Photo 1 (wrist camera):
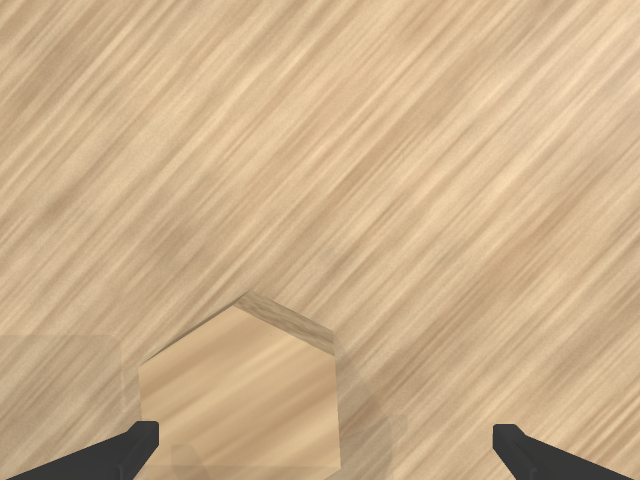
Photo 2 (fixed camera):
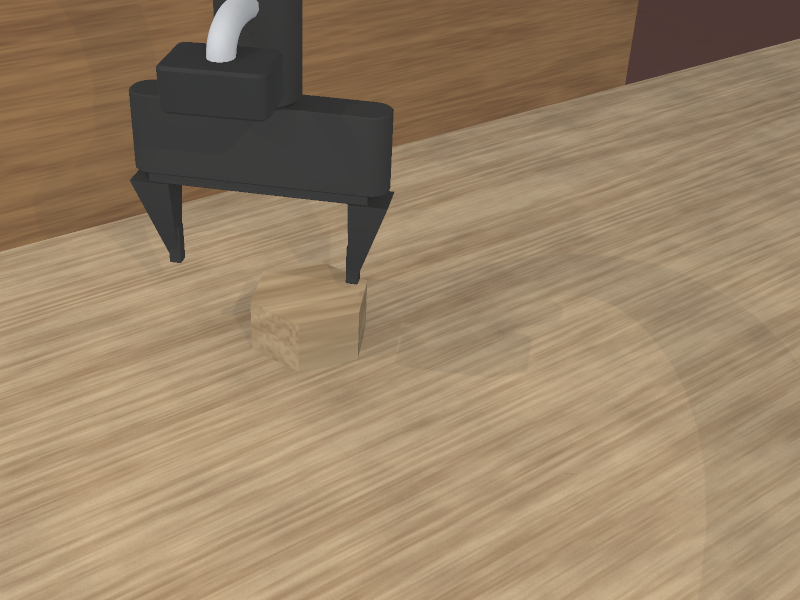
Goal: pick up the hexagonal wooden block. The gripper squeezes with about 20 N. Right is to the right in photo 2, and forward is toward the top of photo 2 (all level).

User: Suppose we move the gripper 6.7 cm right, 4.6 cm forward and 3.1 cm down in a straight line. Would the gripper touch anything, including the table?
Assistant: No
